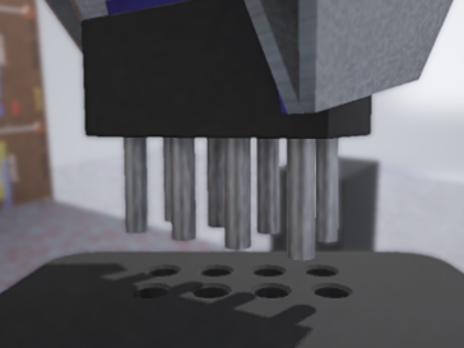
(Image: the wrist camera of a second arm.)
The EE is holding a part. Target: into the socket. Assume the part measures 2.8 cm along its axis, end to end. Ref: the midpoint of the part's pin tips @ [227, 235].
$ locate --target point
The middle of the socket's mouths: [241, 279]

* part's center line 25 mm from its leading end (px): [225, 41]
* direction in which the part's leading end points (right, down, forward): [0.01, 1.00, 0.07]
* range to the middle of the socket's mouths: 6.3 cm
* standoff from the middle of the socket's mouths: 7 mm
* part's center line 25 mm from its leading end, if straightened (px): [226, 41]
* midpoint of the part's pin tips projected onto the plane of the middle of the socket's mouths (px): [227, 291]
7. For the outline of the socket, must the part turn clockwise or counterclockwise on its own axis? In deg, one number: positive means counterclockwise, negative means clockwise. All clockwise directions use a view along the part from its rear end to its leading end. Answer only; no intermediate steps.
29
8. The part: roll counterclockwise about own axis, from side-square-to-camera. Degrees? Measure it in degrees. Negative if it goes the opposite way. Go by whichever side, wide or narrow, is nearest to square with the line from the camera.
-32
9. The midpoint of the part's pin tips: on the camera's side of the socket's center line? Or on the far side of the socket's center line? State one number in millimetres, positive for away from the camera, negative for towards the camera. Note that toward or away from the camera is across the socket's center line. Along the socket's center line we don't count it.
-4
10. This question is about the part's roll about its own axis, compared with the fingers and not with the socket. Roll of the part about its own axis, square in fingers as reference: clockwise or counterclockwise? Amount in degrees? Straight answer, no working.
counterclockwise, 27°
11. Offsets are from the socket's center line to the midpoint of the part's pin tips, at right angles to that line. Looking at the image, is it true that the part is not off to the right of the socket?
Yes
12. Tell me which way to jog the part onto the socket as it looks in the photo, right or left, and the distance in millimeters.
Right, 2 millimeters
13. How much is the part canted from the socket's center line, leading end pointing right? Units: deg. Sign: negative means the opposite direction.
0
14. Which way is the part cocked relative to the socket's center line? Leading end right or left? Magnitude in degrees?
0°
